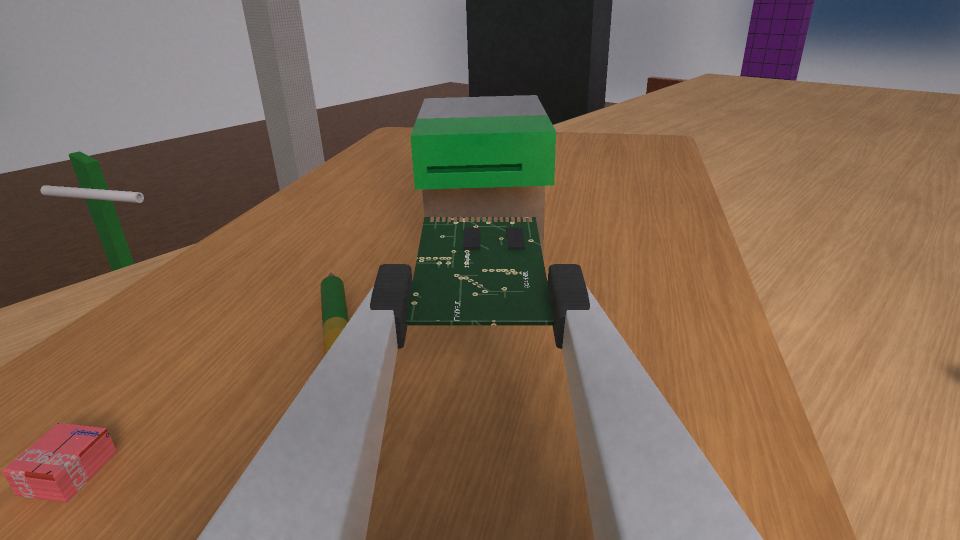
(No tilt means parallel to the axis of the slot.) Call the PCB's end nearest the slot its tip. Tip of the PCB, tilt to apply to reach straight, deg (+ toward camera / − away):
-5°

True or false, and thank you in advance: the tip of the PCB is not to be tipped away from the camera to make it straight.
False

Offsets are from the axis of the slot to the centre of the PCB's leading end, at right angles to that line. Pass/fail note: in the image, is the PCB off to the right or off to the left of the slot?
Off to the right

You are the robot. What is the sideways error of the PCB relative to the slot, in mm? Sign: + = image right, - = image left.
+1.7 mm

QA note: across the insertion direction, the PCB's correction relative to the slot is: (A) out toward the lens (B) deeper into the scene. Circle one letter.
A

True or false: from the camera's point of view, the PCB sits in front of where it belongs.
False

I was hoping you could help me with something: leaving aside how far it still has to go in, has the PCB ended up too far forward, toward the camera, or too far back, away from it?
back
